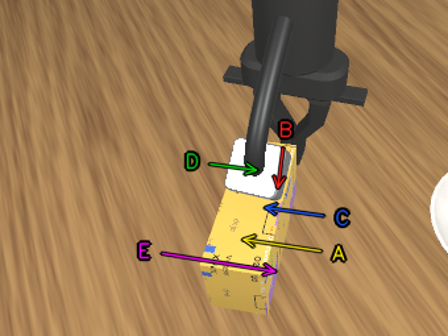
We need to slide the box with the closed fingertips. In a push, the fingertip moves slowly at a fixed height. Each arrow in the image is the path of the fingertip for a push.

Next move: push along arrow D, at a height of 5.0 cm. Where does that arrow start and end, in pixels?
From (209, 164) to (256, 170)

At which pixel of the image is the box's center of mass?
(255, 223)

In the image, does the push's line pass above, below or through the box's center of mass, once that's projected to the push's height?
Above it

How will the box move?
It slides, and turns clockwise by about 20° (seen from above).
